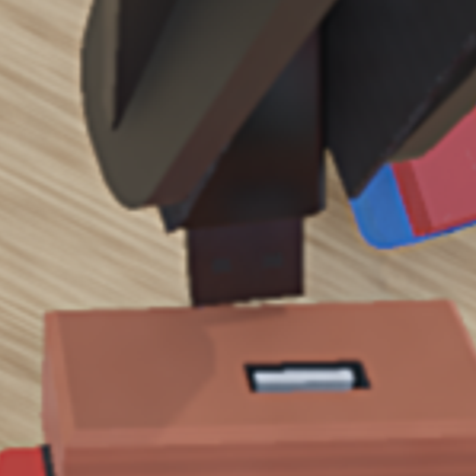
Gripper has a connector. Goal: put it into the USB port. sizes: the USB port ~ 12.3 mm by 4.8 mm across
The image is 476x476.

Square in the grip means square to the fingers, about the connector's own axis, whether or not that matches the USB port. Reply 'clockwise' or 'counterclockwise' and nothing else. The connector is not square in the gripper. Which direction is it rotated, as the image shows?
clockwise

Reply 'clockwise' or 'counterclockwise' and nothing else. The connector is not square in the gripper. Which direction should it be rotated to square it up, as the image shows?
counterclockwise

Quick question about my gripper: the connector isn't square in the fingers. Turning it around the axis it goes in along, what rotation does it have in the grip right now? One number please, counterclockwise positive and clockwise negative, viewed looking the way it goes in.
-16°

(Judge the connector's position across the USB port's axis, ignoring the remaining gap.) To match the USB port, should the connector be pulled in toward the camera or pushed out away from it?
Pulled in

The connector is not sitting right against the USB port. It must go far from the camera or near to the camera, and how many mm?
Near to the camera, by 11 mm.

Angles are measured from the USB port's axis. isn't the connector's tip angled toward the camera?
no

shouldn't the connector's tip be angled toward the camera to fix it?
yes

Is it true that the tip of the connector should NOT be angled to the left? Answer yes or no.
no

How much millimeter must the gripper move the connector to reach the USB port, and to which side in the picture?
7 mm to the right

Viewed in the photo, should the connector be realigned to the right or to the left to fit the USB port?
Right

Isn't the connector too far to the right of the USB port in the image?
No
